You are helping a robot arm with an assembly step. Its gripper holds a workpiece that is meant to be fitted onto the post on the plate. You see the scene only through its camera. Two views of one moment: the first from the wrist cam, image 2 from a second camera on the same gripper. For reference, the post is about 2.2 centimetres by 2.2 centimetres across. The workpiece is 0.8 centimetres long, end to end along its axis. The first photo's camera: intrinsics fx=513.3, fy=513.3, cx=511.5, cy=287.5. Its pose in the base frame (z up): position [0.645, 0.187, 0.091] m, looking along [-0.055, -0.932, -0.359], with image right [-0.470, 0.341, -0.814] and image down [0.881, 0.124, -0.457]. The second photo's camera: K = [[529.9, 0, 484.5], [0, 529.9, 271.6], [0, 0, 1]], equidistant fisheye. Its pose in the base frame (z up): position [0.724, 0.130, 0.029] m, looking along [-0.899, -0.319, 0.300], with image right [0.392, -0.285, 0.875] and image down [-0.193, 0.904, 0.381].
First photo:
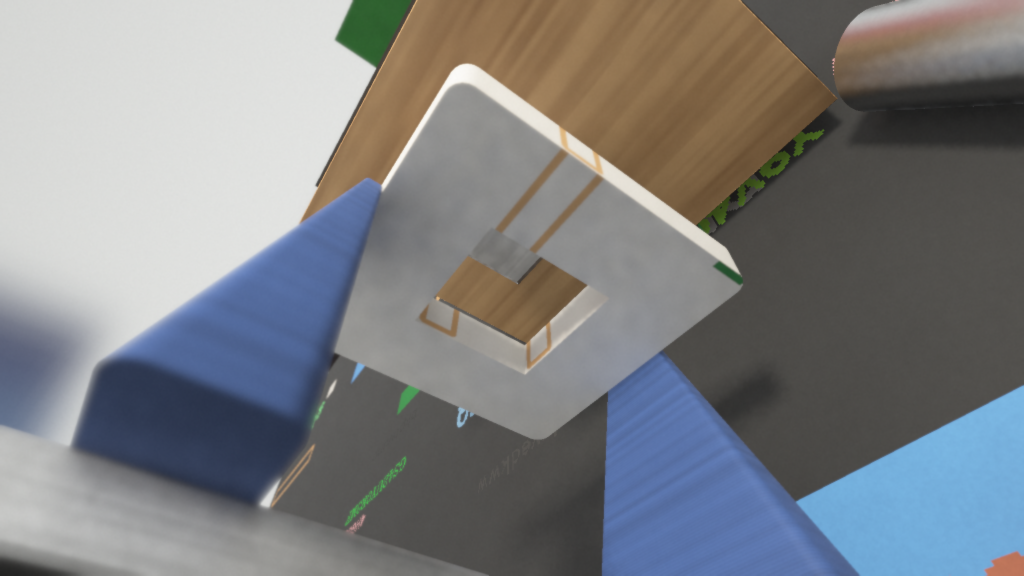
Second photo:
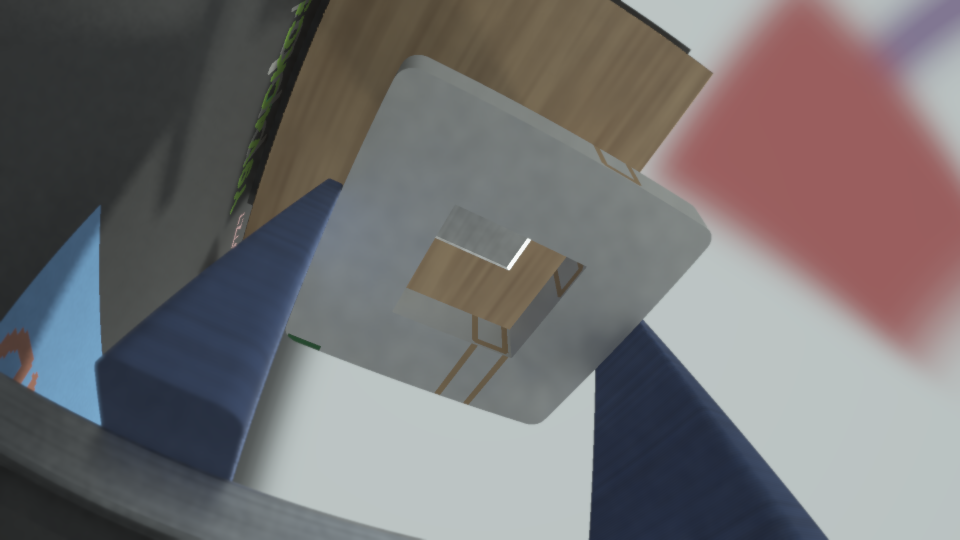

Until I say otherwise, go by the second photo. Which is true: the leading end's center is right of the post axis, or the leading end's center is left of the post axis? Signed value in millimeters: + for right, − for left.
-1.1
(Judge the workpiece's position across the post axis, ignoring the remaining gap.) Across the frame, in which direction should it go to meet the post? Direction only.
right
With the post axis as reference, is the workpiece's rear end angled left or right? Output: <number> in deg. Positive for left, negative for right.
0
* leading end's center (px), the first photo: (510, 281)
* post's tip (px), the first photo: (506, 232)
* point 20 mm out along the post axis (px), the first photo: (504, 293)
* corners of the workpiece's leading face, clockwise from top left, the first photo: (462, 54), (735, 254), (539, 413), (307, 305)
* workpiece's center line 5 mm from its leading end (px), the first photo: (510, 298)
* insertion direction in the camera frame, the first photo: [0.02, -0.63, 0.77]
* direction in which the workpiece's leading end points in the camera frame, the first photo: [0.02, -0.63, 0.77]
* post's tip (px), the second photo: (490, 216)
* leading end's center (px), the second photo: (485, 262)
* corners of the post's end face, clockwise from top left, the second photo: (471, 158), (554, 200), (506, 267), (428, 232)
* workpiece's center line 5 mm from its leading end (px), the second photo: (486, 279)
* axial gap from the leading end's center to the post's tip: 16.3 mm
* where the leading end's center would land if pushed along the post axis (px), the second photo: (484, 216)
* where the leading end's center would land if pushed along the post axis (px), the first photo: (512, 232)
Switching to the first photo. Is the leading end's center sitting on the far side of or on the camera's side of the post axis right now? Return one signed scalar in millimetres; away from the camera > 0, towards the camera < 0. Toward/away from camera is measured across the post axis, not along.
0.2
